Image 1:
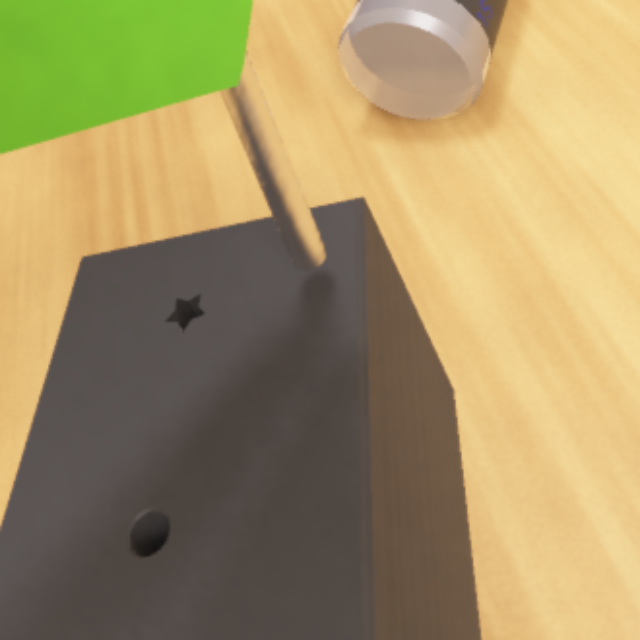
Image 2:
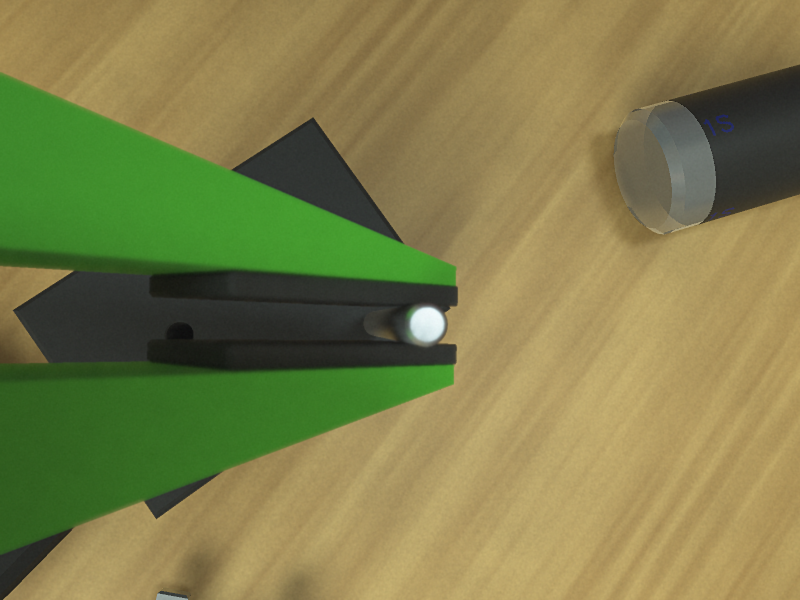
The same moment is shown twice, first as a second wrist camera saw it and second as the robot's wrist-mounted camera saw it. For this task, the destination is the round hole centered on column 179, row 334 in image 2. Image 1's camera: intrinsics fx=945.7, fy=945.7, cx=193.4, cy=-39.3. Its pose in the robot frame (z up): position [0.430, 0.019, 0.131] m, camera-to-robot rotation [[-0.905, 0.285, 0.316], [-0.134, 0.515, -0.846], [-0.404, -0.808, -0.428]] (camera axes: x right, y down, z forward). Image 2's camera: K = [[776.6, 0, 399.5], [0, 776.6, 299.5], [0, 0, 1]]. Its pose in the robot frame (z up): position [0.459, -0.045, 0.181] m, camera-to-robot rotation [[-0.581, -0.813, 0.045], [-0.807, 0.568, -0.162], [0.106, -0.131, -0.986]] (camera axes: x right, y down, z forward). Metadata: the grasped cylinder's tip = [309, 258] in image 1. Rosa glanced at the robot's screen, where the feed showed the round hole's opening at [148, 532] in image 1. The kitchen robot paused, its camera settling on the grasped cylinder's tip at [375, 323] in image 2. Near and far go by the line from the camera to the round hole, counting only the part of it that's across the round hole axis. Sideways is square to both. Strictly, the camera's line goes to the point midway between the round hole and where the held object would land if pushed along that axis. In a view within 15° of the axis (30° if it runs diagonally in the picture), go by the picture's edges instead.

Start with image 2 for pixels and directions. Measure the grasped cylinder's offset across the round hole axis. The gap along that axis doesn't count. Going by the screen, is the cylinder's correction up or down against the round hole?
The correction is down on the screen.
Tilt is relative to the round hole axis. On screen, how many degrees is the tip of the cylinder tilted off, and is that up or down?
6°, up
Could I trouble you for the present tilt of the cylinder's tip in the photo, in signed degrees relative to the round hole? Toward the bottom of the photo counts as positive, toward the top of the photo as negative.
-6°
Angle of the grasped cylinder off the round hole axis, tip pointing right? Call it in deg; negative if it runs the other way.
-1
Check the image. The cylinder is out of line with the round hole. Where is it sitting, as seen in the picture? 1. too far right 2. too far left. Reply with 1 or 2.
1
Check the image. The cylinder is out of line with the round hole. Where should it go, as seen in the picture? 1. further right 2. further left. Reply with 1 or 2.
2
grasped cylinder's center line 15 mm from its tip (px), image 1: [274, 172]
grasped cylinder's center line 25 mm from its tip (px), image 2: [390, 323]
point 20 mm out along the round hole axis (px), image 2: [156, 323]
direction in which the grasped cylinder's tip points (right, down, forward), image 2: [-0.12, 0.03, 0.99]
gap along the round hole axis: 4 mm
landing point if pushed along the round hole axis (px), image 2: [374, 325]
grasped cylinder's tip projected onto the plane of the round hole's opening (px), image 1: [320, 279]
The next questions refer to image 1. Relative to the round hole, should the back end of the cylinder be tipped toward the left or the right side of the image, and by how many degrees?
Toward the left side, 3 degrees
